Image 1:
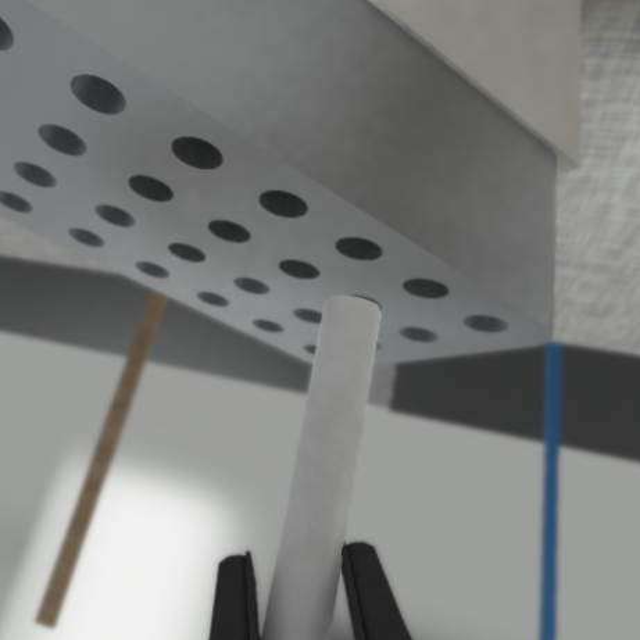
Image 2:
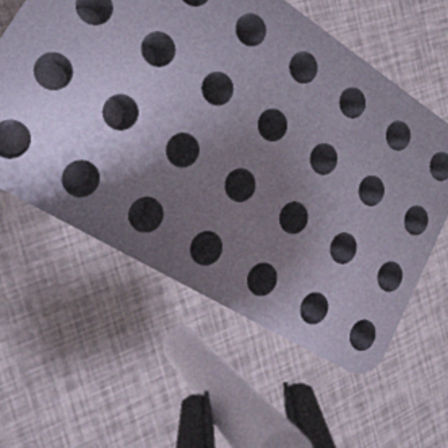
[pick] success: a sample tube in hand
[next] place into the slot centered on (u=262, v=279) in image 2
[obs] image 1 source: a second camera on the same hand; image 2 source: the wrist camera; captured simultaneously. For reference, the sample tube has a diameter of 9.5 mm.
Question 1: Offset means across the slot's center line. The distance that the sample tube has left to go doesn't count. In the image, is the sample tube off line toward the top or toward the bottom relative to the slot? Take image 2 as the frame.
Toward the bottom

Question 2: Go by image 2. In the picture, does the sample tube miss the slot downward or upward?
It misses downward in the picture.

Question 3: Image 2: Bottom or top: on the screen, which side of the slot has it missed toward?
bottom

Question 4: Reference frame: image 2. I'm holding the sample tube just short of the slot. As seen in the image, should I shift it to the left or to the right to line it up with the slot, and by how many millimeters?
To the right, 35.5 mm

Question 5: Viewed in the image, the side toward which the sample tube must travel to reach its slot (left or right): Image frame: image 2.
Right

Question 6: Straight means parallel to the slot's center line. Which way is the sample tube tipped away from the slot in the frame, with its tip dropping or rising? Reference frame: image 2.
dropping

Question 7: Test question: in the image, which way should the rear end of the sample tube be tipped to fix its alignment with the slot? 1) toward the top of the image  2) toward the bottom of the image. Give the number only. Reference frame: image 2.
2
